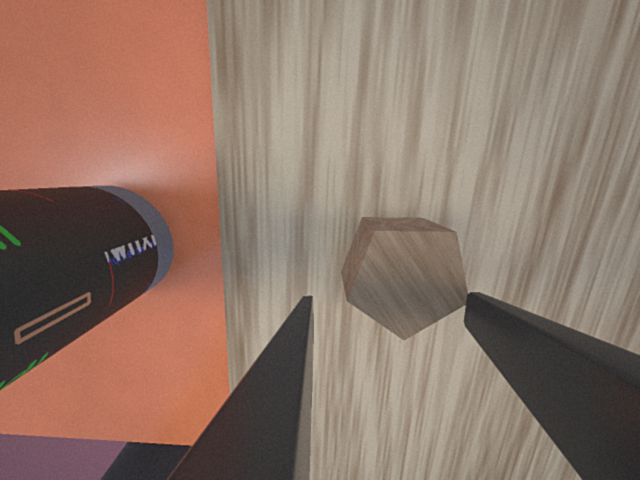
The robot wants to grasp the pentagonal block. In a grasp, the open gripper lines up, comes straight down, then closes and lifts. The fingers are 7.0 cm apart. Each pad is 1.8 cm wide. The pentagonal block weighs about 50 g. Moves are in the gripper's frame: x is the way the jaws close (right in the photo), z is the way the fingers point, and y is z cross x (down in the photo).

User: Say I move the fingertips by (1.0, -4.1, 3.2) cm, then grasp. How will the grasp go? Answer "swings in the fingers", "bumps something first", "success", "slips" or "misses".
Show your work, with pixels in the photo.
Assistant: Open fingertips: (331, 213) and (460, 209)
Their height above the table: 0.8 cm
Way in: clear.
The fingers overlap it by 2.9 cm from their tips.
Width at the pads: 4.0 cm
Once gripped, the pads press on it about 20° from head-on.
Weight: about 50 g
Center of mass: (398, 268), 2.4 cm horizontally from the middle of where it's gripped
The pads can hold that.
Answer: success

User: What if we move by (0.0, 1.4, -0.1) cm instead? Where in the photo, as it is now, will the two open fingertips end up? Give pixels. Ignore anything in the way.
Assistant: (314, 338) and (463, 335)

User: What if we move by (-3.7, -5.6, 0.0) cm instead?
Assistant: (218, 192) and (388, 187)

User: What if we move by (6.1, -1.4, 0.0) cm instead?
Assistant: (448, 281) and (606, 277)

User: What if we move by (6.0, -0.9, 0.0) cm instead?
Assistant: (446, 290) and (602, 287)

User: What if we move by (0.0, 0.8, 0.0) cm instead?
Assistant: (314, 327) and (463, 323)

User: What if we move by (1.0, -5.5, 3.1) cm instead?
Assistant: (329, 187) and (463, 184)
